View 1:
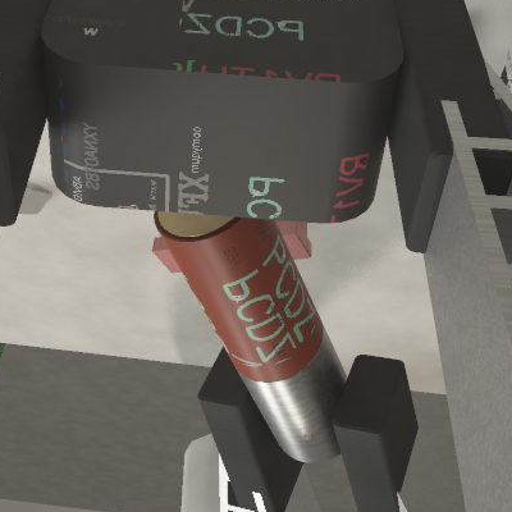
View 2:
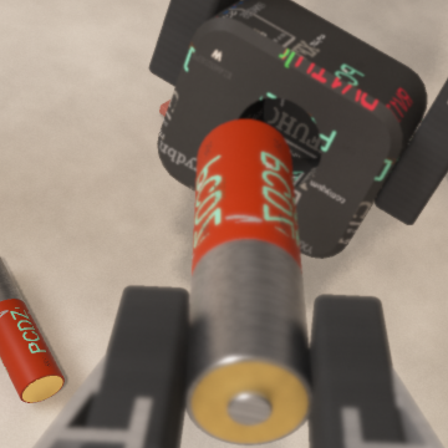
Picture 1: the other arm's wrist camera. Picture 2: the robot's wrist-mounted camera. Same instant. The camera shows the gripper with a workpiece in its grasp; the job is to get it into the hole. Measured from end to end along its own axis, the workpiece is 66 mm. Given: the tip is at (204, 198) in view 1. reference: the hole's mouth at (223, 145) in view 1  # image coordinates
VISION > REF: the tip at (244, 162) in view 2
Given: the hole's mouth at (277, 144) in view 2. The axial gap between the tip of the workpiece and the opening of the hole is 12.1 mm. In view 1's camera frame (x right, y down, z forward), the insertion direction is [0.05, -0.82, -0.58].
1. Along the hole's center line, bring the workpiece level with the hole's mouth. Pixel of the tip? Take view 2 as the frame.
(265, 140)

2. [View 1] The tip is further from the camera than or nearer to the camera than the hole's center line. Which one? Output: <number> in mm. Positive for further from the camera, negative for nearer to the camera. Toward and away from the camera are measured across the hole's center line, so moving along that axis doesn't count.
+1

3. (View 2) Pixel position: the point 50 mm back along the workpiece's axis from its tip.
(248, 334)

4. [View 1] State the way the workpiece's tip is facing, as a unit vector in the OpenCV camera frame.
[-0.35, -0.78, -0.52]

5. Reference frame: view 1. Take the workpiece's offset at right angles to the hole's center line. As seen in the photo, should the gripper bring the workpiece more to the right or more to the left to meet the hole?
It should bring it more to the right.

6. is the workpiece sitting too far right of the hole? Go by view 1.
no

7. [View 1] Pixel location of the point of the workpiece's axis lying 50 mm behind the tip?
(295, 377)

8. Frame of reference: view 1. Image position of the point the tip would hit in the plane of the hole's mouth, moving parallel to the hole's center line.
(207, 141)

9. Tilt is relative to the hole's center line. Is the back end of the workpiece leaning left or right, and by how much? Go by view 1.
Right, 23.3°

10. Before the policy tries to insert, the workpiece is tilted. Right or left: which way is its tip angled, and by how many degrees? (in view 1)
Left, 23.3 degrees

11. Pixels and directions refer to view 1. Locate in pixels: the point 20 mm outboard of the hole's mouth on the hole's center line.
(216, 235)

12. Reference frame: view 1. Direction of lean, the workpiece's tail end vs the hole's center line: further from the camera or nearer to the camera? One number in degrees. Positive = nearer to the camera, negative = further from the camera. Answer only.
+0.4

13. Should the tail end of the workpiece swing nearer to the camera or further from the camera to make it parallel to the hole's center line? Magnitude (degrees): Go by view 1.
Further, 0.4°
